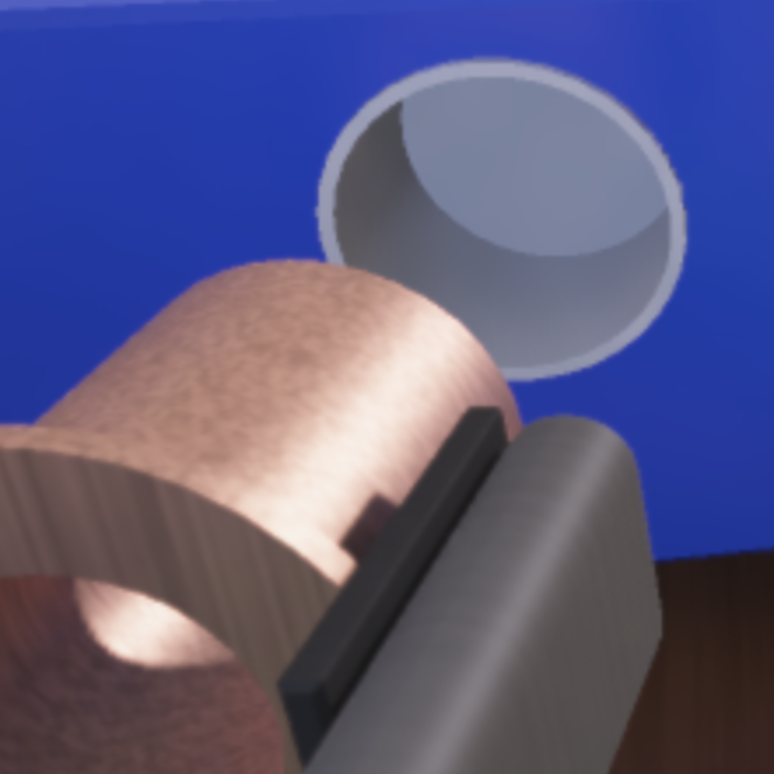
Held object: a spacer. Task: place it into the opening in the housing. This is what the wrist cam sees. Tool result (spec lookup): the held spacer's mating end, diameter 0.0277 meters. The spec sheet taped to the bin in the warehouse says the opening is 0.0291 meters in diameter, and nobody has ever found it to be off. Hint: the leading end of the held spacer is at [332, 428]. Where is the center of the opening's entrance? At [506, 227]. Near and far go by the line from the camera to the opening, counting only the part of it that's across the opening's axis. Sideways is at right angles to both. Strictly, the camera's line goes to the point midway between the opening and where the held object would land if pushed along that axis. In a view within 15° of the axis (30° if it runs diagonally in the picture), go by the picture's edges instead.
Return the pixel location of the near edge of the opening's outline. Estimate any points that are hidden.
[573, 94]

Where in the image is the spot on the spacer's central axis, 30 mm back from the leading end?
[99, 714]

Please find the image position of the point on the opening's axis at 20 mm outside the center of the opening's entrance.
[462, 324]

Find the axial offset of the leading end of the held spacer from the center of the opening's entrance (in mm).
32.5 mm

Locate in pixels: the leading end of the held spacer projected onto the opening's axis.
[428, 400]

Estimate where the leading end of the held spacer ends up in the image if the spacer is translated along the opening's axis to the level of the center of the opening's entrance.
[429, 249]

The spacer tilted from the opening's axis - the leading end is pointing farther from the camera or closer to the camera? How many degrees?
closer, 7 degrees

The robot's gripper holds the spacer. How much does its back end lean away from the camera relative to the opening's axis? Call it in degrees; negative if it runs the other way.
7

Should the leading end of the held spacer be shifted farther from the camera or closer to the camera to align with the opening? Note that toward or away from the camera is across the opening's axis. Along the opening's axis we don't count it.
closer

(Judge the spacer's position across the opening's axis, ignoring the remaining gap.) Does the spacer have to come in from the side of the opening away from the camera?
Yes

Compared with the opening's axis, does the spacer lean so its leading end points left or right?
right

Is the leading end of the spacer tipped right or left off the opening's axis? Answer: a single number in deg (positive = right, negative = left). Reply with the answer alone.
7

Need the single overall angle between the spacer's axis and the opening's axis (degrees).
10 degrees
